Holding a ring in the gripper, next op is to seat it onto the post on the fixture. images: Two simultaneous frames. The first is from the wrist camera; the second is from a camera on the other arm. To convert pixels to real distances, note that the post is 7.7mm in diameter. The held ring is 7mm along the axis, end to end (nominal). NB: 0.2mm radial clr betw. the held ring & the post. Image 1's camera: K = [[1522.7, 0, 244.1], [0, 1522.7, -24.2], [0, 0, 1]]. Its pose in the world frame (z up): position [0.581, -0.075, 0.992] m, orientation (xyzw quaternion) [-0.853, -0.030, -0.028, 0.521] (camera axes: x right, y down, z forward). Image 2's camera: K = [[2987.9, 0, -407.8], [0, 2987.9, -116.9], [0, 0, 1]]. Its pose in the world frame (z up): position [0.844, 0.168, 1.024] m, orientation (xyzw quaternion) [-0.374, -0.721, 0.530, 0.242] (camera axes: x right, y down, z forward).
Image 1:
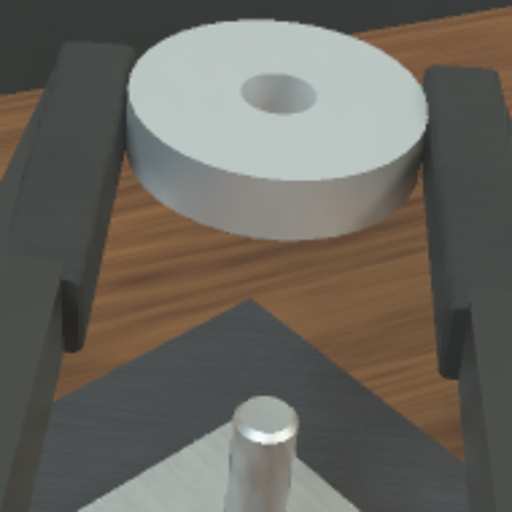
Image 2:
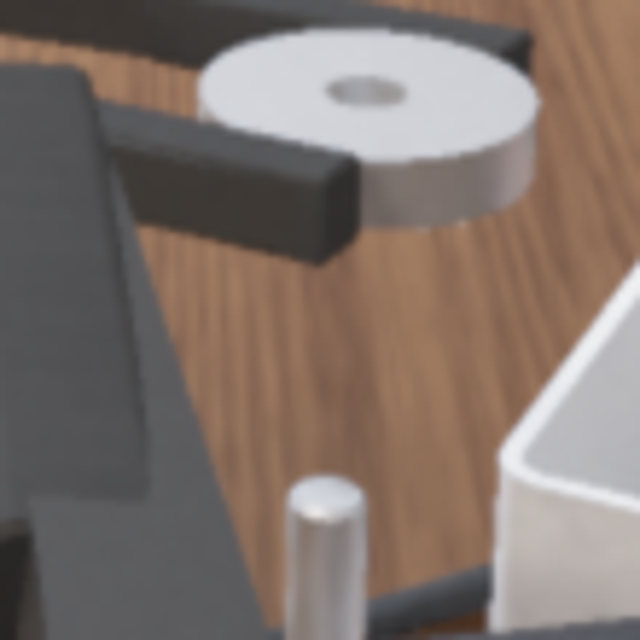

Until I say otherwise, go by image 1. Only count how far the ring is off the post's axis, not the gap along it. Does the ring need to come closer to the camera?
Yes.

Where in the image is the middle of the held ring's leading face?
(272, 152)

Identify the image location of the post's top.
(266, 414)

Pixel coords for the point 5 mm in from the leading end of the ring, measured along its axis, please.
(276, 112)

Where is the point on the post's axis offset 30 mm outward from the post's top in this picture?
(290, 206)

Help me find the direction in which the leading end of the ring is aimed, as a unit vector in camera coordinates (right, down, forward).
[-0.08, 0.89, 0.46]

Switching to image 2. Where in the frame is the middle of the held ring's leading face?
(363, 162)

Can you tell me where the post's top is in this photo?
(328, 493)

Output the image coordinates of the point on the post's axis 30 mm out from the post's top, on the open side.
(338, 223)

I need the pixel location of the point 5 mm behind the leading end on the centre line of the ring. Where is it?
(365, 114)

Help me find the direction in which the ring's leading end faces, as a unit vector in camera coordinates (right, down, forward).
[0.05, 0.95, 0.32]

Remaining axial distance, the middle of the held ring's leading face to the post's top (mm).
35.9 mm

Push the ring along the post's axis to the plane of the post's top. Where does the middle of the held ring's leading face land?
(351, 486)

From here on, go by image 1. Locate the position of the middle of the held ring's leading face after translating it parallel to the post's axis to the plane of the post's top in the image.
(245, 405)

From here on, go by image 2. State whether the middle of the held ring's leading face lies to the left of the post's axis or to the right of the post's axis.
Right

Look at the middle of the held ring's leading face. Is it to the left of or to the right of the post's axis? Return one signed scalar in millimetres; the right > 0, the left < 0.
+2.2
